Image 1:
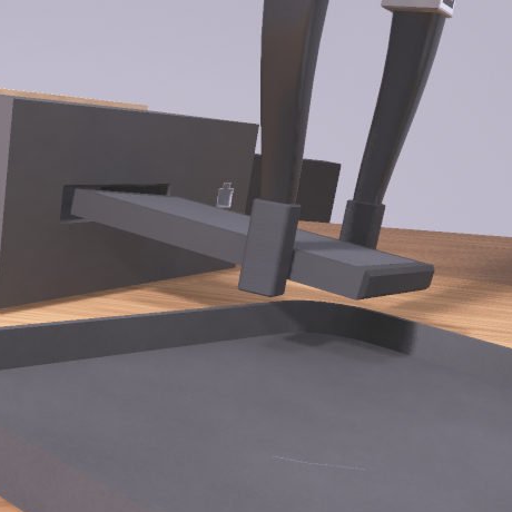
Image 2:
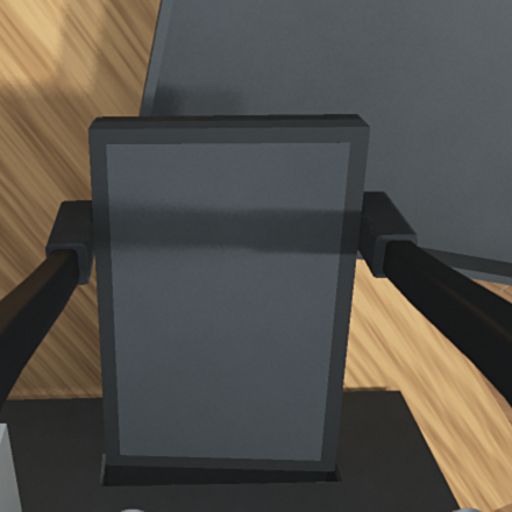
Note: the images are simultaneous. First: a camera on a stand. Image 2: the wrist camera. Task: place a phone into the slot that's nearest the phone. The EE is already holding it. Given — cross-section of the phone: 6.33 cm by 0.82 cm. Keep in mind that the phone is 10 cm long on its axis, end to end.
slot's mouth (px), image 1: (119, 202)
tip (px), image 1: (124, 203)
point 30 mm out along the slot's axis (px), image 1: (194, 216)
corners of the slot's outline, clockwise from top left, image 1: (64, 187), (169, 186), (165, 214), (61, 220)
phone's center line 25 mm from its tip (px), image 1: (185, 220)
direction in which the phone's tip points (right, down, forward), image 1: [-0.78, -0.34, 0.52]
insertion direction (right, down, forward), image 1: [-0.80, -0.27, 0.53]
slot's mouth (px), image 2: (218, 467)
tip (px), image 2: (218, 461)
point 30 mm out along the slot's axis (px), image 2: (219, 384)
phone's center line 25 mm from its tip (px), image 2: (219, 388)
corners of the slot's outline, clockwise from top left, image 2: (105, 456), (329, 451), (338, 479), (103, 484)
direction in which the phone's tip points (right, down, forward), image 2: [0.03, 0.93, 0.37]
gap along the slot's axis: 2.0 mm
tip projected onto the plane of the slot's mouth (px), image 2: (218, 466)
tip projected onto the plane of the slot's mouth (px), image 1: (119, 202)
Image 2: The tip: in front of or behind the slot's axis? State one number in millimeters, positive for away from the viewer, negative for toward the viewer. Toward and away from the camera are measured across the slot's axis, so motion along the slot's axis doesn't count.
0.1
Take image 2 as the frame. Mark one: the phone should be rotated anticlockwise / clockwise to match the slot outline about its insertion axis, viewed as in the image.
anticlockwise
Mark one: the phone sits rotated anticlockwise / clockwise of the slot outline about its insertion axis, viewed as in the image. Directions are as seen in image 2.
clockwise
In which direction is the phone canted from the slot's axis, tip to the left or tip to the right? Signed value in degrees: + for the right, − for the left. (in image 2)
-1
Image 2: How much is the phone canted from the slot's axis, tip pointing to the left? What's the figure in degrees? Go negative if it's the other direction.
1
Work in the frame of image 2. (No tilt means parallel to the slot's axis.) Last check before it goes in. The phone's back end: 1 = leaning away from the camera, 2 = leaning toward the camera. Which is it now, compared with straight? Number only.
1
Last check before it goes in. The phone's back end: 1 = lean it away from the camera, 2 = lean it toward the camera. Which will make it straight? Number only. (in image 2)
2
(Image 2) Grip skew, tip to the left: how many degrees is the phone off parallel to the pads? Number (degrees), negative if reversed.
1
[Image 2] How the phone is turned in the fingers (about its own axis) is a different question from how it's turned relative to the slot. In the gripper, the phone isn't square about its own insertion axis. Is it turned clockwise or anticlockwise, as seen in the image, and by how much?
clockwise, 2°
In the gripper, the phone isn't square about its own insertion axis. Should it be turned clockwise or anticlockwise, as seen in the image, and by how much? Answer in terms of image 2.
anticlockwise, 2°
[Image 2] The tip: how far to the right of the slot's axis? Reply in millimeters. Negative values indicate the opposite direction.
-0.1
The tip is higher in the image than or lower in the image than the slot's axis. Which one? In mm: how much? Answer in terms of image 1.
0.1 mm lower
